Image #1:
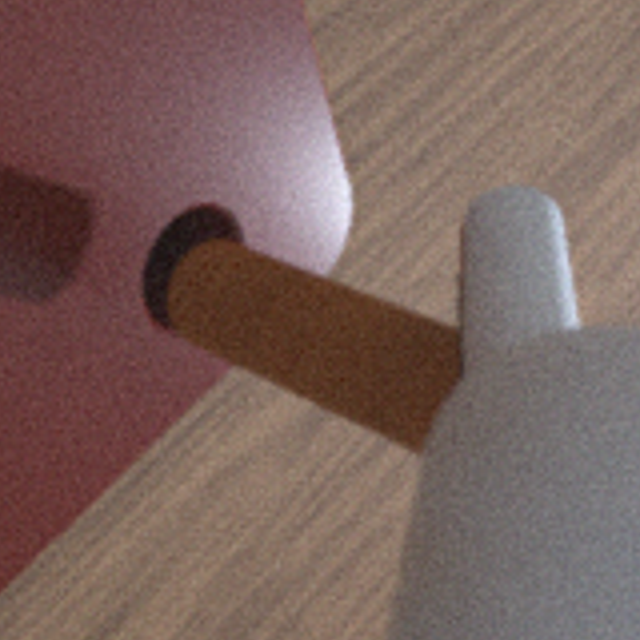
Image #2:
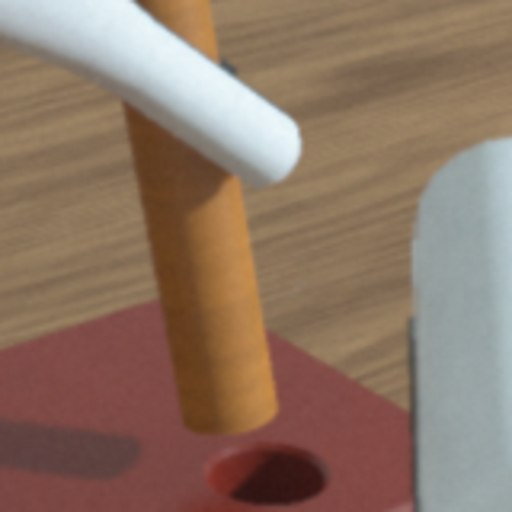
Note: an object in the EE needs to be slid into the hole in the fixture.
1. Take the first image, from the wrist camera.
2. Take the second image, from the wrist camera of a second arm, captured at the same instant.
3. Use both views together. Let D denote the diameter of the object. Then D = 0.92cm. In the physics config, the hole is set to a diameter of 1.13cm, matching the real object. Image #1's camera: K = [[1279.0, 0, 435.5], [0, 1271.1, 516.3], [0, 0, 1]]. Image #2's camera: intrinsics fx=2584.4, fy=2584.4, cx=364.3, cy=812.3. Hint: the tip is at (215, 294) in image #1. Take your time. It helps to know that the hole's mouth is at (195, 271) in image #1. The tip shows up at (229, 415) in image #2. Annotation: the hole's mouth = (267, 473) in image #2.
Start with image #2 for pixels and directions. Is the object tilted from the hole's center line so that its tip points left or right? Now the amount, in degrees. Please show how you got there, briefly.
Tip at (229, 415)
30 mm back along its center line: (174, 108)
If it were straight, that would be at (238, 115)
The difference has a component of 64.9 px left
At about 11.22 px/mm, that's 64.9 / 11.22 = 5.8 mm
Its rear end leans asin(5.8 / 30) = 11° that way, so its tip points right
Final answer: 11° right
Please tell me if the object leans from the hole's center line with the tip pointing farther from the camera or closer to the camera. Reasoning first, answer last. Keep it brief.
If it were straight, the object would be seen about 61° from end-on
It's seen about 67° from end-on
Its rear end leans 67 - 61 = 6° farther from the camera, so its tip points closer to the camera
Final answer: Closer
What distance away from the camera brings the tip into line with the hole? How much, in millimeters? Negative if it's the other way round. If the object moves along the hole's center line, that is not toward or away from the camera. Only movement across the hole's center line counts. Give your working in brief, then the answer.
Image #2: tip at (229, 415), hole at (267, 473)
Image #1: tip at (215, 294), hole at (195, 271)
Let g be the gap along the axis, d the offset away from image #2's camera, and s the offset to the right in image #2
s ≈ -3.8 mm
In image #2 it looks 5.4 mm out along the axis: 0.87 g + 0.5 d = 5.4
In image #1 it looks 1.0 mm across the axis (down is positive): -0.95 d - 0.3 s = 1.0
Solving: g = 6.1 mm, d = 0.1 mm
Final answer: -0.1
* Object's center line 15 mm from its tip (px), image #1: (330, 344)
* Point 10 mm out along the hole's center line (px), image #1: (279, 311)
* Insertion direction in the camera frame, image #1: [-0.79, -0.42, 0.45]
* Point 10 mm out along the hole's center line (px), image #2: (271, 381)
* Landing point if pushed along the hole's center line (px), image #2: (228, 471)
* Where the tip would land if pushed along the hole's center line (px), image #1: (163, 269)
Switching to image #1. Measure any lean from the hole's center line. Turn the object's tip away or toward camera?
toward
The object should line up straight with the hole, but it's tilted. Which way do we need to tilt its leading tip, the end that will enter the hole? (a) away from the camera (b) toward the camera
b
